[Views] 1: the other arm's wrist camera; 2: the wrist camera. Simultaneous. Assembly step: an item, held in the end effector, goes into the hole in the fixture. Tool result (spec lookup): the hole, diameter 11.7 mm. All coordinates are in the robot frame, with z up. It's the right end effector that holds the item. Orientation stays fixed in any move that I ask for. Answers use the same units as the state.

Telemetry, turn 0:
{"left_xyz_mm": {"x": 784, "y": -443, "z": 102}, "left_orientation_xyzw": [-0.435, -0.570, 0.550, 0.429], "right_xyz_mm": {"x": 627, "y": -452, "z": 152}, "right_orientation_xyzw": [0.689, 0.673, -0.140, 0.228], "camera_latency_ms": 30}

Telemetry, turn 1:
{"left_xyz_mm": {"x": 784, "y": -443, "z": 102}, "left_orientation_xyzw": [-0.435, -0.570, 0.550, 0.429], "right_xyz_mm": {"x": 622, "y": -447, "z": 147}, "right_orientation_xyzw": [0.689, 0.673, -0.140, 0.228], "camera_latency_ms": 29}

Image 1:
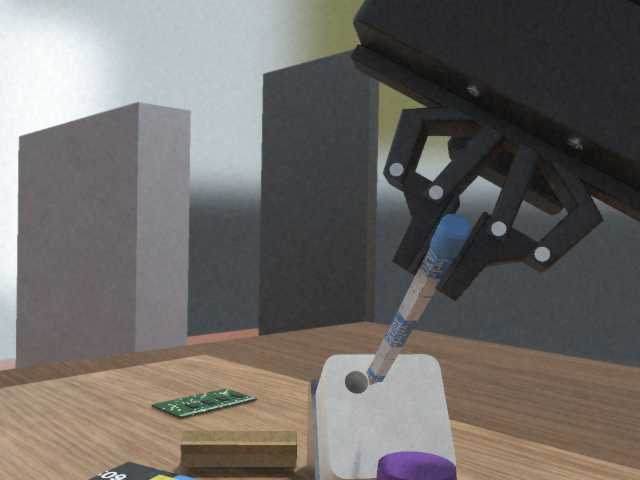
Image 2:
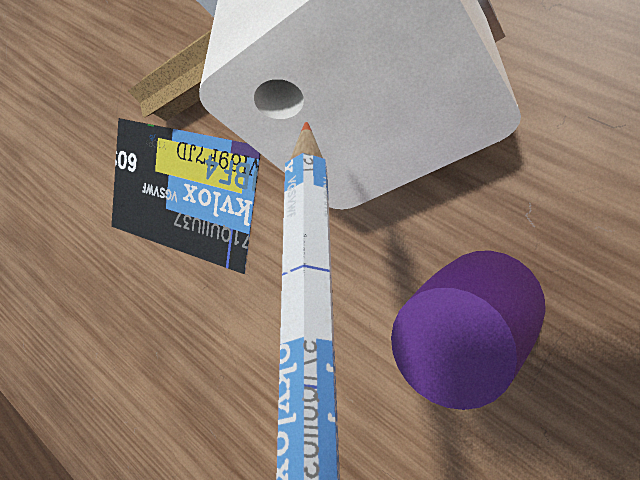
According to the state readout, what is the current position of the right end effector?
{"x": 622, "y": -447, "z": 147}
